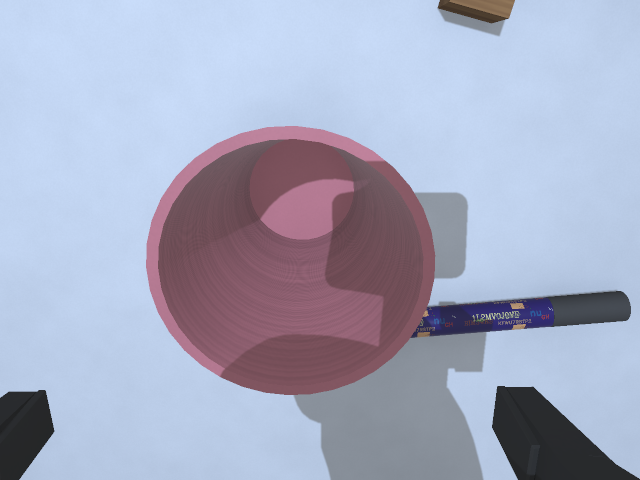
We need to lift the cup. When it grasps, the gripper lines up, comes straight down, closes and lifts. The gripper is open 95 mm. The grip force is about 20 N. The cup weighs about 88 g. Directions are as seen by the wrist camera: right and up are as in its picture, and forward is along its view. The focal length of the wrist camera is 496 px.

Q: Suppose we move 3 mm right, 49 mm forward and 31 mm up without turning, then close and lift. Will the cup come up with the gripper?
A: Yes
